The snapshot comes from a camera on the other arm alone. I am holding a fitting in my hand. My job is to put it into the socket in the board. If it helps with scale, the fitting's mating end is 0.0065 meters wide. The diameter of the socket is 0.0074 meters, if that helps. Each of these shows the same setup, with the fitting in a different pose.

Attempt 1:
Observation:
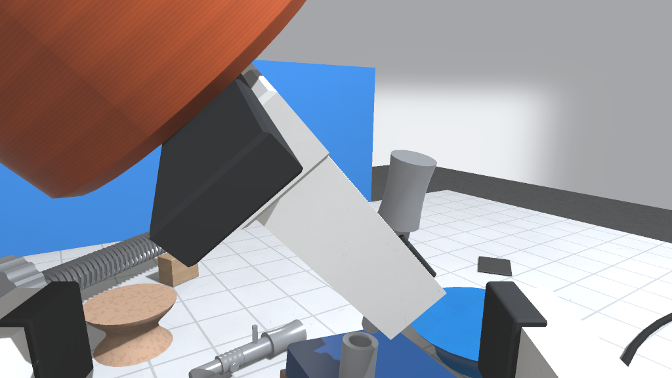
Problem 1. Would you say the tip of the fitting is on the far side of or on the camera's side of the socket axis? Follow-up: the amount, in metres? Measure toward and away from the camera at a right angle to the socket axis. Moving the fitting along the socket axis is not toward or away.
Far side, 0.0006 m
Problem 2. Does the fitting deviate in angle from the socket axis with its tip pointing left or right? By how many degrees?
Left, 6°
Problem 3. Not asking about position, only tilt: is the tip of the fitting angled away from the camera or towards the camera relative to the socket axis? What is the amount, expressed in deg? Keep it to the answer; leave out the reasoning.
Away, 12°
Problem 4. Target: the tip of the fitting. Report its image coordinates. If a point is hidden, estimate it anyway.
(370, 328)
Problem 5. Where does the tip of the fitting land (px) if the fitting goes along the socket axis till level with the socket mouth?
(368, 341)

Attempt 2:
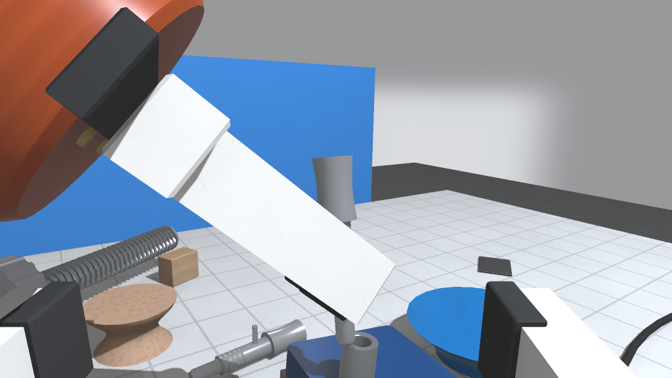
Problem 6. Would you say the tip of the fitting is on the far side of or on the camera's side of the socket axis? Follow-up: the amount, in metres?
Camera's side, 0.0029 m
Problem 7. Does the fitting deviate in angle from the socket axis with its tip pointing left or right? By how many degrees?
Right, 10°
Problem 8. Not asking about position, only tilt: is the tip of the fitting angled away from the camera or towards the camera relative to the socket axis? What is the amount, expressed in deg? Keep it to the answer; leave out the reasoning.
Towards, 5°
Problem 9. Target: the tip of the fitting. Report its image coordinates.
(346, 341)
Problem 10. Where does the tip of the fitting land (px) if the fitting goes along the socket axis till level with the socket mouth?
(345, 343)
